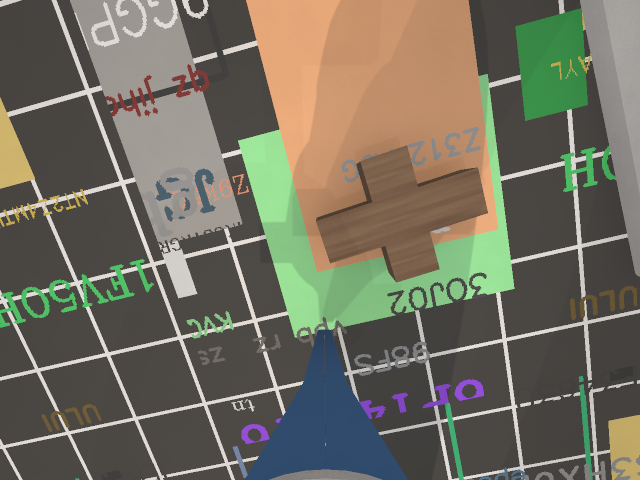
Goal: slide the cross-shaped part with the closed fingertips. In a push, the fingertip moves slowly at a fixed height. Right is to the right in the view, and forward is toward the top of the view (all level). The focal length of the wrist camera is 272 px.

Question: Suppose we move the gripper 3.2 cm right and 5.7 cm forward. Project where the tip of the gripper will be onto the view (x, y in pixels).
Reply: [387, 231]

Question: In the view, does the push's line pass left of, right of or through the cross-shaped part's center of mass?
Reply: Through it

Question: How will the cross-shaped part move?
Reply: It slides along with almost no turn.

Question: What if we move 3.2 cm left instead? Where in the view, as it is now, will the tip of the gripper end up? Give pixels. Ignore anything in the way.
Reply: [267, 332]

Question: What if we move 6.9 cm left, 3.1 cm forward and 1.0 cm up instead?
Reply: [186, 285]
